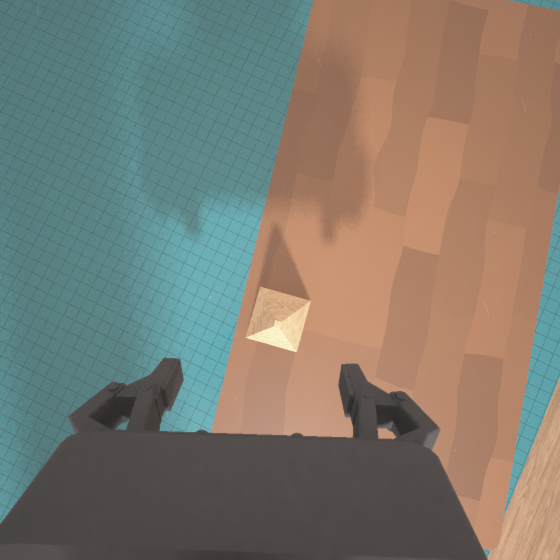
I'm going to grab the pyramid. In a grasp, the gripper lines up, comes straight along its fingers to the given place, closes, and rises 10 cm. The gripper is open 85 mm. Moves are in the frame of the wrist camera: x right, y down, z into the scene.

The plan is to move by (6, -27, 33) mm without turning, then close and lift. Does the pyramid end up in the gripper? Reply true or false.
true

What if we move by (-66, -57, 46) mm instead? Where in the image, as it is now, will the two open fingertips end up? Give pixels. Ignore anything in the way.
(112, 267) and (232, 270)

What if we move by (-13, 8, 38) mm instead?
(183, 363) and (308, 367)
